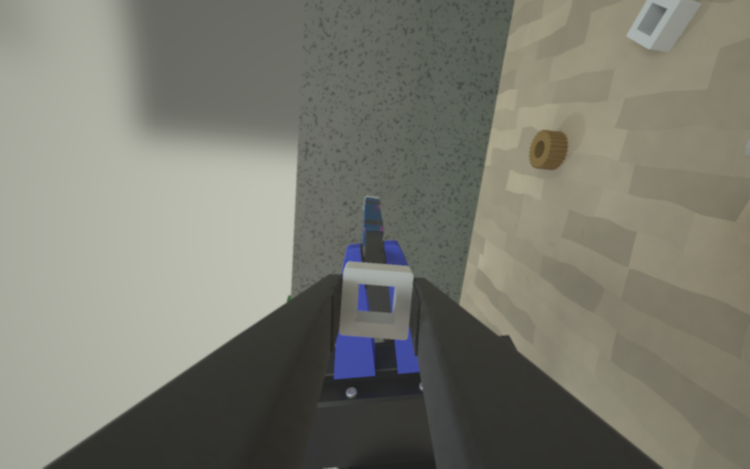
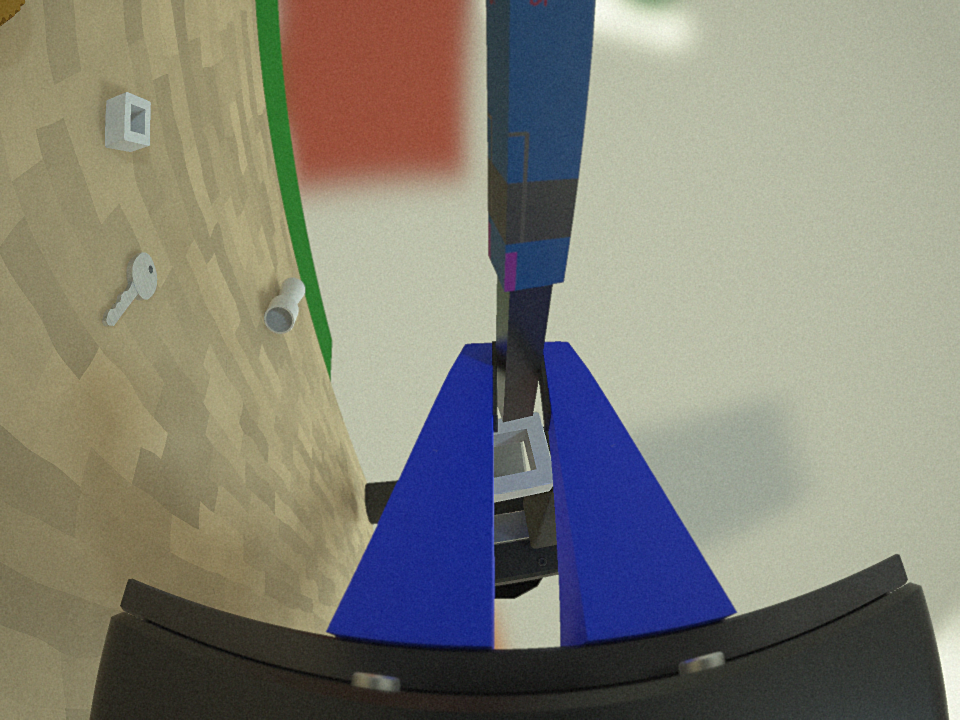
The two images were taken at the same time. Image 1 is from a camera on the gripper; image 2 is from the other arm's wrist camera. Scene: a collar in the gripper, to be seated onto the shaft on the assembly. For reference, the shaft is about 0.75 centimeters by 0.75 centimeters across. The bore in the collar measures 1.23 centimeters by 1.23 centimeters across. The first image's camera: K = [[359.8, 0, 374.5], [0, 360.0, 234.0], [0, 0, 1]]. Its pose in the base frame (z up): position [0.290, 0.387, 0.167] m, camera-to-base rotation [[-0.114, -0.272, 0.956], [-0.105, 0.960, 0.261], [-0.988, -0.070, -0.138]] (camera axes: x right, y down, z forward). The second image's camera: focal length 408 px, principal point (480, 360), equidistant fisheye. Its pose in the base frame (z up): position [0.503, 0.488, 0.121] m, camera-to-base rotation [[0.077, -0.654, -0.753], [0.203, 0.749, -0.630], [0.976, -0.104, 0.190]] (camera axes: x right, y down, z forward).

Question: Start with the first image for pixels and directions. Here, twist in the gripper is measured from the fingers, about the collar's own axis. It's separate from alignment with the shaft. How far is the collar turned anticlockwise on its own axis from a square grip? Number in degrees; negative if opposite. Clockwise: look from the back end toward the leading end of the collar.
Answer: -2
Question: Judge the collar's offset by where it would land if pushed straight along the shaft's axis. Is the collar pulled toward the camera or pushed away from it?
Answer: pushed
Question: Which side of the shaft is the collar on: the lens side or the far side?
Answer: the far side
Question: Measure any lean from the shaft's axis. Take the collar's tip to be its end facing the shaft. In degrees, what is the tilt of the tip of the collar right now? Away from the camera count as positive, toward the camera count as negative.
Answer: +10°
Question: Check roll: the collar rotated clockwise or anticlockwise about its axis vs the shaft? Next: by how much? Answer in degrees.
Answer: 3 degrees anticlockwise
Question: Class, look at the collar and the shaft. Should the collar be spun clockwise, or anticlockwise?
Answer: clockwise
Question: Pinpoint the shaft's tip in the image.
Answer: (374, 267)
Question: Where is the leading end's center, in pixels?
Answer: (376, 294)
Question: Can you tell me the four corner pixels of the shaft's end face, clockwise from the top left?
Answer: (365, 256), (384, 259), (382, 277), (363, 274)
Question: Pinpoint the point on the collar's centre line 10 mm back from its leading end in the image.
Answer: (376, 303)
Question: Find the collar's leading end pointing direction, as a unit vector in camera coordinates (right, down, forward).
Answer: [0.01, -0.10, 0.99]
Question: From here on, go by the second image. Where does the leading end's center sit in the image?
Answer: (510, 452)
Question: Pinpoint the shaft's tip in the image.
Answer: (513, 406)
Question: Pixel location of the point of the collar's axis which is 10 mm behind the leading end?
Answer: (508, 462)
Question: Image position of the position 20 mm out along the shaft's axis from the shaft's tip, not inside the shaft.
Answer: (509, 444)
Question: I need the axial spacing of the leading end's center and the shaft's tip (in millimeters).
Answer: 19
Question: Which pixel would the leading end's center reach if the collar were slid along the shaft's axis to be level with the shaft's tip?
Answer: (513, 417)
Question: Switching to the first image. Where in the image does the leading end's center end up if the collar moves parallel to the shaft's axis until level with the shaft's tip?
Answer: (375, 274)
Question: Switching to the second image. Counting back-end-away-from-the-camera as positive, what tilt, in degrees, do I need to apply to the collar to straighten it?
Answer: -10 degrees
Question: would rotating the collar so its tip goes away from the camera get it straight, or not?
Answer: yes
